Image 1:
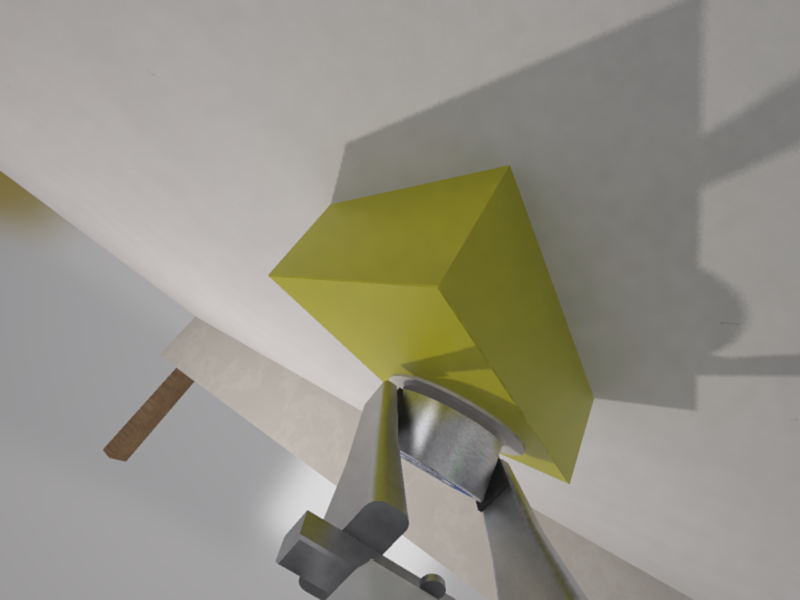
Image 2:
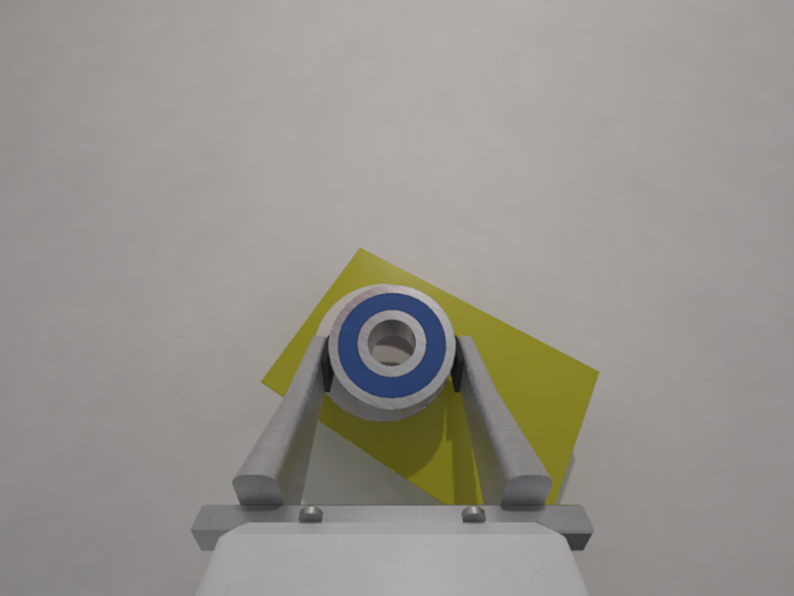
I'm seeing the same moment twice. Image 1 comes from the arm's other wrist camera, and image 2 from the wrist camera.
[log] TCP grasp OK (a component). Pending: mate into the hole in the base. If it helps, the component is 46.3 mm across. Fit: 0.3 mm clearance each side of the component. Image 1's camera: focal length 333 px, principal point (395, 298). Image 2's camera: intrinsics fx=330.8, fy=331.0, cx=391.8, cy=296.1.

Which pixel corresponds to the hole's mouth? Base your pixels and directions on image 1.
(451, 416)
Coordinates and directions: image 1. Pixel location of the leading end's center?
(445, 419)
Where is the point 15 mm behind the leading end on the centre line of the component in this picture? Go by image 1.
(429, 455)
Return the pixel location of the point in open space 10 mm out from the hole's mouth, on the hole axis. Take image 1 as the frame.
(440, 438)
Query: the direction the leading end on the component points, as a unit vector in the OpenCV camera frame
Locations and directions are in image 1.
[0.48, -0.78, 0.40]
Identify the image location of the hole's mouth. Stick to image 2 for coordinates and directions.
(383, 347)
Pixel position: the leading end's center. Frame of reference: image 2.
(393, 355)
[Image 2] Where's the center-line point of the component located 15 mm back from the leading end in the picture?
(392, 345)
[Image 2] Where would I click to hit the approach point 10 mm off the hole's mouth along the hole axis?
(382, 340)
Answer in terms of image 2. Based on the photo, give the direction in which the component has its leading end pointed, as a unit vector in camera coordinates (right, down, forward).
[0.03, 0.41, 0.91]
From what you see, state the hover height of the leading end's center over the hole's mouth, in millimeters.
3.5
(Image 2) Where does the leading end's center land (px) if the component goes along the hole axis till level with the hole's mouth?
(393, 357)
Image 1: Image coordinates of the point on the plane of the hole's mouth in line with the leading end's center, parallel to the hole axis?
(449, 411)
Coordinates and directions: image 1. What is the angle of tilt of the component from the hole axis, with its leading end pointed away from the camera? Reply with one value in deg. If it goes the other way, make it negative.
-1
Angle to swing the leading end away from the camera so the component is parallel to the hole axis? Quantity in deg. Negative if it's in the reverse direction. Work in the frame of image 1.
1
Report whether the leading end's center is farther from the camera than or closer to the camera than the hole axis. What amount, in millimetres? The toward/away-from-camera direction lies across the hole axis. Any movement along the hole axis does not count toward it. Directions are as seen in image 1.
6.0 mm closer
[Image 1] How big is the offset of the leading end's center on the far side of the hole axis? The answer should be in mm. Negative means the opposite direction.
-6.0
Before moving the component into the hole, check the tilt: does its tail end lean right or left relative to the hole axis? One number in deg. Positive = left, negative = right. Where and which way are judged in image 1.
-1
